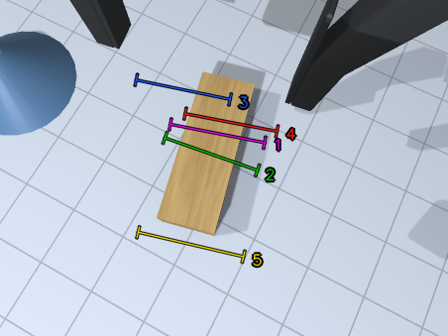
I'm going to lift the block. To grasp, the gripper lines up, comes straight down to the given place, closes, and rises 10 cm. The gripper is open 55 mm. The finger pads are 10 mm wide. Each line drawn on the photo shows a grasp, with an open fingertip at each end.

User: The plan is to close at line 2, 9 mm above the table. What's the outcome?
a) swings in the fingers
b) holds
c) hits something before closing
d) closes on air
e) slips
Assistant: b
